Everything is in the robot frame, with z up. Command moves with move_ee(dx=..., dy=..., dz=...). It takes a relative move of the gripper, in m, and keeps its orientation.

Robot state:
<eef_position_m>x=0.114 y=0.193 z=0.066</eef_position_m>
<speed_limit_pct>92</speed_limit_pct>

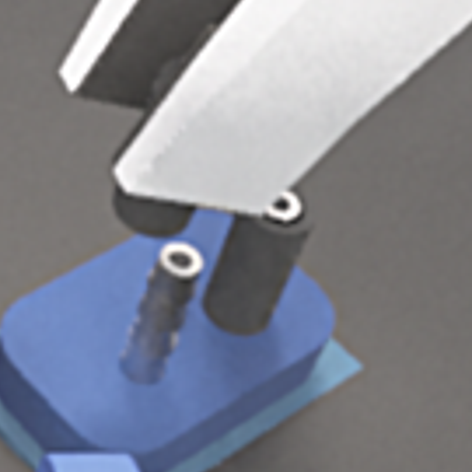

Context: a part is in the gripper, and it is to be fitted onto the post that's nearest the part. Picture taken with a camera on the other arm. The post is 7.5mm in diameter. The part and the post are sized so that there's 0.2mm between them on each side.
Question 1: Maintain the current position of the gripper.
move_ee(dx=0.000, dy=0.000, dz=0.000)
